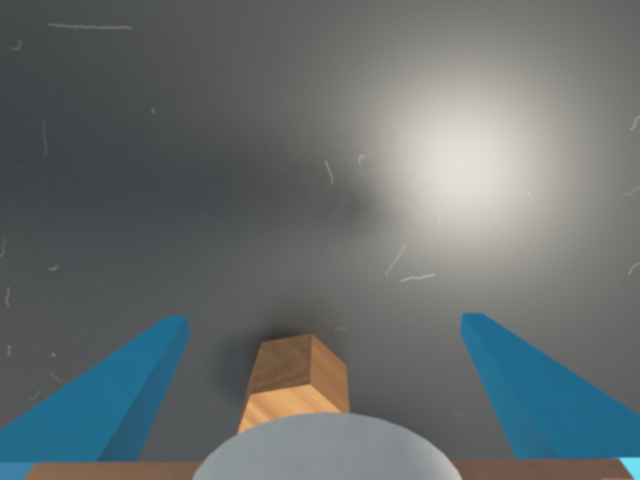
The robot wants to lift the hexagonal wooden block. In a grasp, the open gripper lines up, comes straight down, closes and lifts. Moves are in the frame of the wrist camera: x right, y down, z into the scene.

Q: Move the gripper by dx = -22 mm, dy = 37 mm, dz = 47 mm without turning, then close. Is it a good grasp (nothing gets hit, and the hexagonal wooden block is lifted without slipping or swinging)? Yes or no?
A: No
